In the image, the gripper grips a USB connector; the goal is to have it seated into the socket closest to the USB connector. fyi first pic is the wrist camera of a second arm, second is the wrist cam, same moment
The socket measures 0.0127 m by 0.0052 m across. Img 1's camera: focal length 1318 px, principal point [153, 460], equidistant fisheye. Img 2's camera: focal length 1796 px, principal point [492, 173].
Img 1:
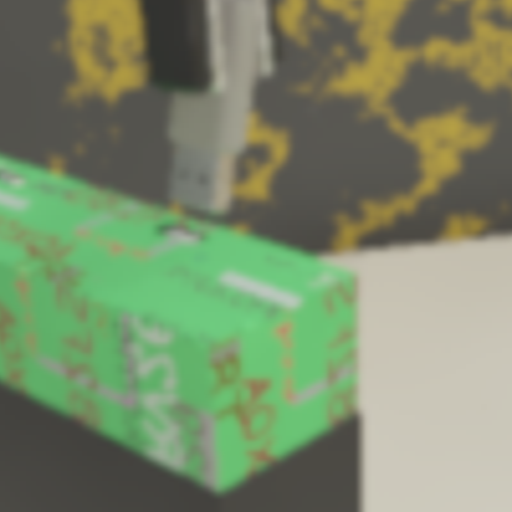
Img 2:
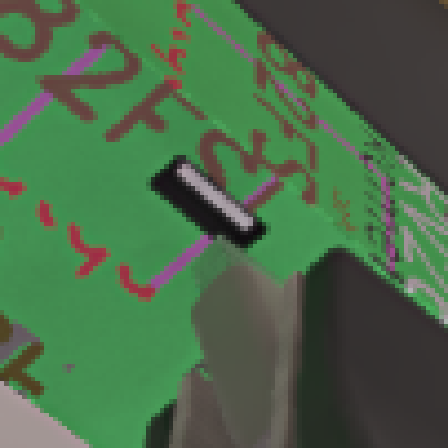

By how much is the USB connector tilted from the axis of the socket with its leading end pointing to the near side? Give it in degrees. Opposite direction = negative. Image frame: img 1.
11
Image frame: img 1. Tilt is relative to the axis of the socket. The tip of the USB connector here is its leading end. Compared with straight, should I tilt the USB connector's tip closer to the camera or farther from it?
Farther from the camera.
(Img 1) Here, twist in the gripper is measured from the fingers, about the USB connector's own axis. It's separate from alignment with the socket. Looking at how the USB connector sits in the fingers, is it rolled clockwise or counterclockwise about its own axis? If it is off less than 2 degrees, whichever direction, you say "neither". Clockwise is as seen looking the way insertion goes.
neither
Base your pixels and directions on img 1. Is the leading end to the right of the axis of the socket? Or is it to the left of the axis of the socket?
right
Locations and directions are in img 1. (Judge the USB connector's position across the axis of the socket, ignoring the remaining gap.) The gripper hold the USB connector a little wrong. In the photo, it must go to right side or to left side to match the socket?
Left side
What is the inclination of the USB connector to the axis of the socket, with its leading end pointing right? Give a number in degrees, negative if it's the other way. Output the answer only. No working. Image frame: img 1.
-11
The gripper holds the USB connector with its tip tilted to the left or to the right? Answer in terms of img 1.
The tip is tilted to the left.
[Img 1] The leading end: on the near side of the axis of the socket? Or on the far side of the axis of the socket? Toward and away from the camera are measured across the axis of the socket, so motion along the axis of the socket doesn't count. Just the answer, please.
near side
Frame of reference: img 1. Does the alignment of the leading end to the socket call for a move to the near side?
no
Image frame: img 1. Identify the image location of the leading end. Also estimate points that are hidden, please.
[198, 205]
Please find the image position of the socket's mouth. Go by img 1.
[179, 233]
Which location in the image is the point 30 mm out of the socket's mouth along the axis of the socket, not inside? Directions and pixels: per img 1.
[168, 93]
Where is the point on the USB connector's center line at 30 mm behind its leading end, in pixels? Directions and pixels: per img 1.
[217, 56]
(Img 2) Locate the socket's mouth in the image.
[209, 206]
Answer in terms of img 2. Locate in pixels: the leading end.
[250, 283]
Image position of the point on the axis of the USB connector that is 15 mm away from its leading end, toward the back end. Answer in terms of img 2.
[276, 342]
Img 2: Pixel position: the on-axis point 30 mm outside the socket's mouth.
[192, 382]
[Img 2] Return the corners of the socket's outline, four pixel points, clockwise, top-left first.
[144, 183], [180, 151], [271, 228], [236, 259]
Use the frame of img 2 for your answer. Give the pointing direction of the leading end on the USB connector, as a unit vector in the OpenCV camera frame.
[-0.28, -0.31, 0.91]
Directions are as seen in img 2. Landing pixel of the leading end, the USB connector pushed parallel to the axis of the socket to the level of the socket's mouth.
[252, 242]
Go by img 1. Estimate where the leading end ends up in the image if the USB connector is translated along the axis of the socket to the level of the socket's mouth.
[200, 240]
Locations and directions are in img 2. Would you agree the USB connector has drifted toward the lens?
No
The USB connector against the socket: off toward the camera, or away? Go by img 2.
away
